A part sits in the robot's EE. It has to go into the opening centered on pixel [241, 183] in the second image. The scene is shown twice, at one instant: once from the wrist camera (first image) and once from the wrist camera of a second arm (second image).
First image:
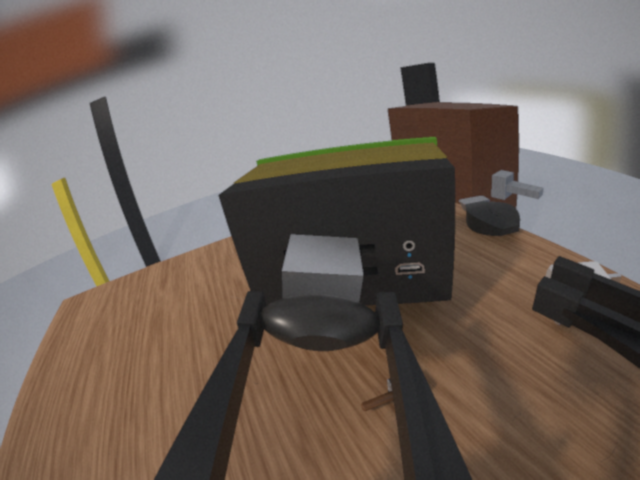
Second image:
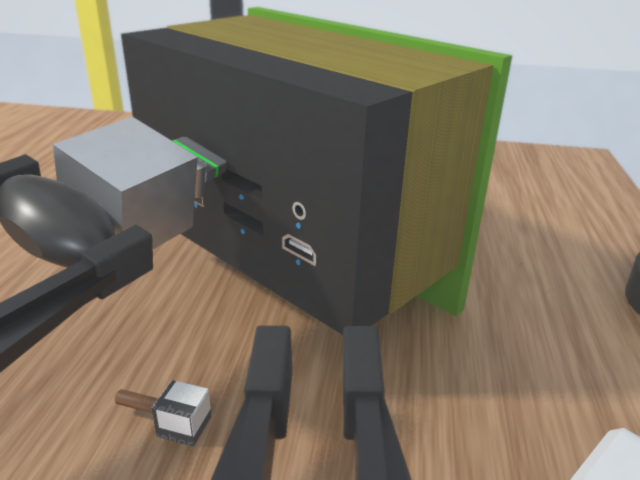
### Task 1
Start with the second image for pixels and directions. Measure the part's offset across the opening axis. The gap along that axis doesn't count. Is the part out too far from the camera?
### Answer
Yes
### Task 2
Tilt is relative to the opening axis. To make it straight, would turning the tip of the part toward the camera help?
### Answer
Yes
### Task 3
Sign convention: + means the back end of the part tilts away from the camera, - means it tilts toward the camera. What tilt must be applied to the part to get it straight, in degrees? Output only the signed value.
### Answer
+7
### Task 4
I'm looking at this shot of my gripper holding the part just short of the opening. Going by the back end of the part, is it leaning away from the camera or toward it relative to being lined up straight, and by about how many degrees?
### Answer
Toward the camera, 7°
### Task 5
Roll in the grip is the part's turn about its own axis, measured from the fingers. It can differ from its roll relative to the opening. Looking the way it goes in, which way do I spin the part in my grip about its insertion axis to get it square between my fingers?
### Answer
Counterclockwise
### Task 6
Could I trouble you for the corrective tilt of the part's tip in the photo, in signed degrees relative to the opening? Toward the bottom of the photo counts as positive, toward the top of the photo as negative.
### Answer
+6°
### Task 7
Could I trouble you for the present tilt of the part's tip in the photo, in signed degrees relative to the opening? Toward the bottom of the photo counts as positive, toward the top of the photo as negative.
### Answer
-6°
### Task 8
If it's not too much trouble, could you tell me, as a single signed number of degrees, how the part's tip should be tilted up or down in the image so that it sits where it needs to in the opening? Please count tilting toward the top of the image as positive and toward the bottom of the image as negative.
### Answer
-6°
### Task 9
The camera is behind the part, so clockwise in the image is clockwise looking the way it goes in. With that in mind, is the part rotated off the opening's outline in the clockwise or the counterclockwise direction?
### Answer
It's rotated off in the clockwise direction.
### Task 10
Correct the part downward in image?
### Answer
Yes
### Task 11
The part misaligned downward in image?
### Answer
No
